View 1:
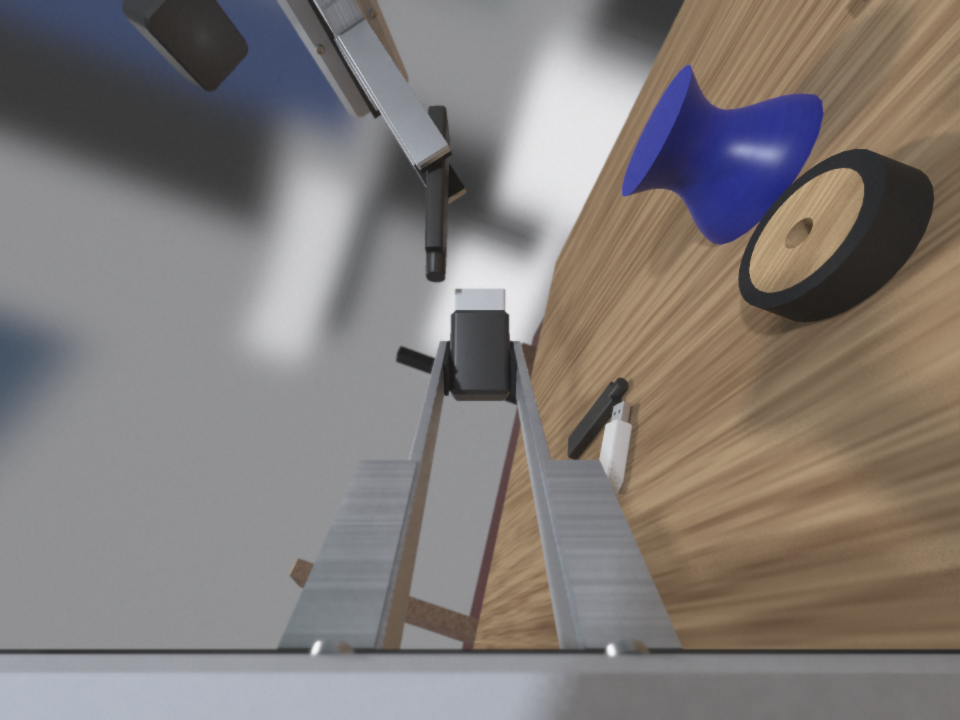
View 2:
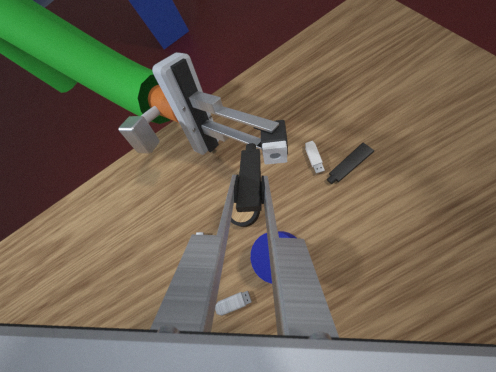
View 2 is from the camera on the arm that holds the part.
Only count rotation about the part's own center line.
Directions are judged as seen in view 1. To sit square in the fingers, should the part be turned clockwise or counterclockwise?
counterclockwise

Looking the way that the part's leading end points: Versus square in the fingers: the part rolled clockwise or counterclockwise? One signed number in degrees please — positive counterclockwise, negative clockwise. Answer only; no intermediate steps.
+10
